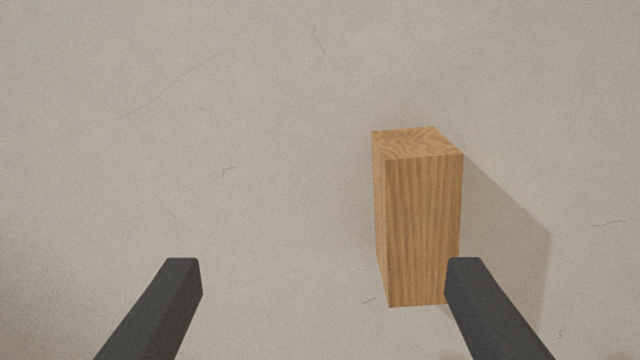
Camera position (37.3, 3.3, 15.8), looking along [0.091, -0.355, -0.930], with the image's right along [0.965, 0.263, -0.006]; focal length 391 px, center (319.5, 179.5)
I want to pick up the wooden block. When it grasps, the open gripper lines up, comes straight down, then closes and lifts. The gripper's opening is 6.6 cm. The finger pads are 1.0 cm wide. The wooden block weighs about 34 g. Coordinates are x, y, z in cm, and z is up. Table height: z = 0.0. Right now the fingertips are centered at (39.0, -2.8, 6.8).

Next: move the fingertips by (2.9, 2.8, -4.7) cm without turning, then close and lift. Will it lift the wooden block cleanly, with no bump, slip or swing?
Yes
